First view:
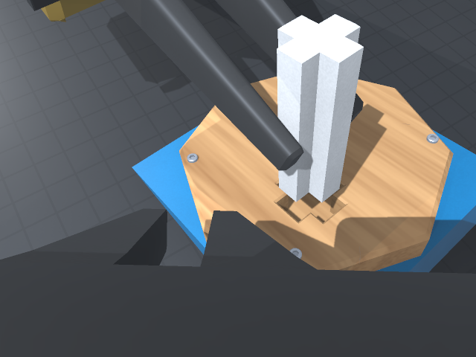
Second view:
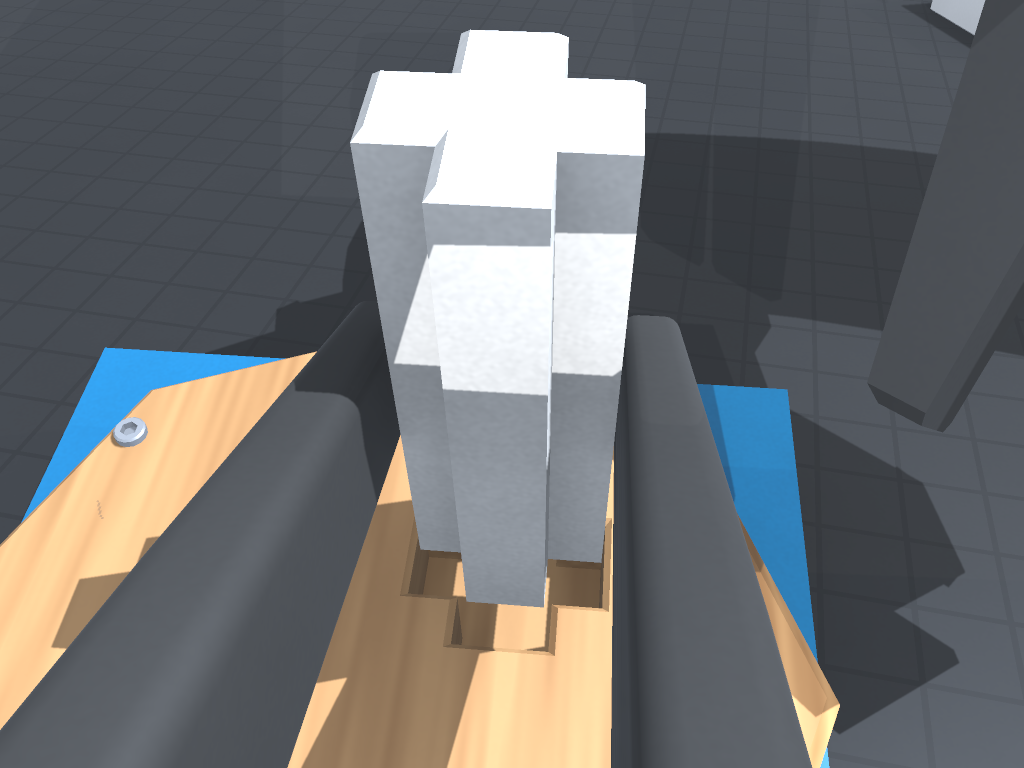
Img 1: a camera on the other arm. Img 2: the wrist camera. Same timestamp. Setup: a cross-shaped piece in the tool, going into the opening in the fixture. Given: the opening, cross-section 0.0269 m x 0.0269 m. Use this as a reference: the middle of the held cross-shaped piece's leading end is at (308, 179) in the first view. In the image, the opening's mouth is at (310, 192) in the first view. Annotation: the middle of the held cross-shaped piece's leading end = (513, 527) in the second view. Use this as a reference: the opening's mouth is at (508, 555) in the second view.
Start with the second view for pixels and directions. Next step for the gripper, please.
It's lined up and straight, so slide it straight in.

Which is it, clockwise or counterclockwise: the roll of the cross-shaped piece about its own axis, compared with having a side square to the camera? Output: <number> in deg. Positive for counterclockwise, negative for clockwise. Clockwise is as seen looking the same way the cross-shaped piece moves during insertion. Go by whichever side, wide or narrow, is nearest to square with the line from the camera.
-7

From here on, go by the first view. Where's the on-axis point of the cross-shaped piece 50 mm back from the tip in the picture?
(315, 81)

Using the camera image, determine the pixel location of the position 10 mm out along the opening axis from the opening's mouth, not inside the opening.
(311, 178)

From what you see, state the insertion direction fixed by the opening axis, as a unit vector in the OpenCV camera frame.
[0.09, 0.63, 0.77]

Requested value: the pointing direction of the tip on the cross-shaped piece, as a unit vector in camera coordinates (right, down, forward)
[0.09, 0.63, 0.77]

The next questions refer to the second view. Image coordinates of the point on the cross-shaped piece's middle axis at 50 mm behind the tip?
(505, 251)

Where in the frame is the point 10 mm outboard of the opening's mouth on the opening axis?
(507, 518)

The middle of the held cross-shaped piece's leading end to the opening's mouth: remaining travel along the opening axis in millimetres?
8.9 mm

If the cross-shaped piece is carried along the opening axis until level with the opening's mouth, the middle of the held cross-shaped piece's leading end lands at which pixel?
(514, 561)

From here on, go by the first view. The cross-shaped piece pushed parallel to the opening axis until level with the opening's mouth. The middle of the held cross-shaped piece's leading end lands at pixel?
(307, 192)
